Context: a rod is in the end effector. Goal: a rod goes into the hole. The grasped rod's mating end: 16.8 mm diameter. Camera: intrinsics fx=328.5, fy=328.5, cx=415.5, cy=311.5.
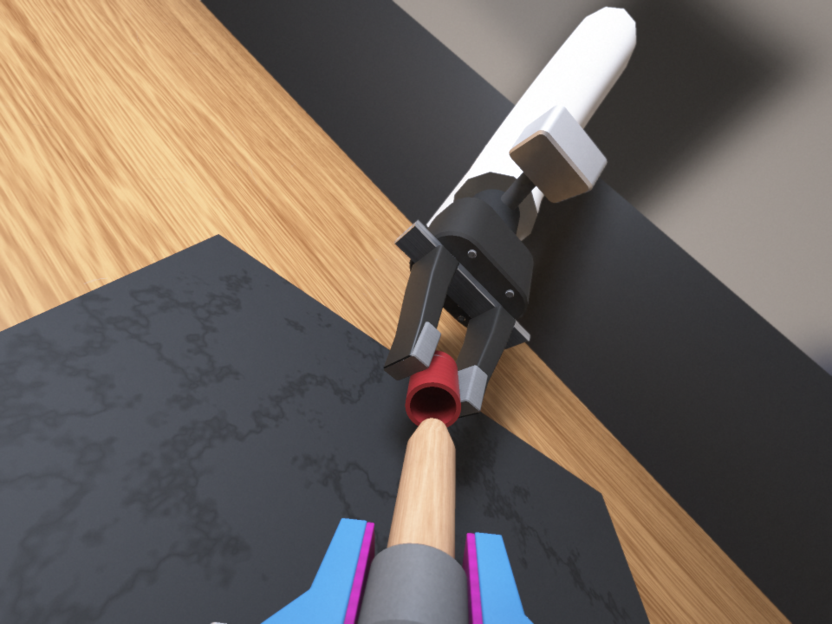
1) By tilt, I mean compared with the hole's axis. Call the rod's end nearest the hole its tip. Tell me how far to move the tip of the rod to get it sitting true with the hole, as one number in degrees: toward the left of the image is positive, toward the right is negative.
2°

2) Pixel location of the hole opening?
(433, 406)

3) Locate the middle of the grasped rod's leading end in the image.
(432, 429)

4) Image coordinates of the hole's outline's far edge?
(432, 426)

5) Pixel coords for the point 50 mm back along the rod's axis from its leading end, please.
(418, 577)

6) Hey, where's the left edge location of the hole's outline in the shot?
(409, 405)

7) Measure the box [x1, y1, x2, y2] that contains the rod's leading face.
[419, 418, 446, 441]

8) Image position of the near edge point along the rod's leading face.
(433, 418)

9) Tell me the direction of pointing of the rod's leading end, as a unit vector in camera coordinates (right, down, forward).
[0.12, -0.34, 0.93]

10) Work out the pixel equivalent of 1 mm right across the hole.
2.4

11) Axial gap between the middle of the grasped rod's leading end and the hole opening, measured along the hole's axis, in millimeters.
14.5 mm

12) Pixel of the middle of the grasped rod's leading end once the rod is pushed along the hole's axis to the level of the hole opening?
(433, 407)

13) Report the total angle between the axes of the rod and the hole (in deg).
3°
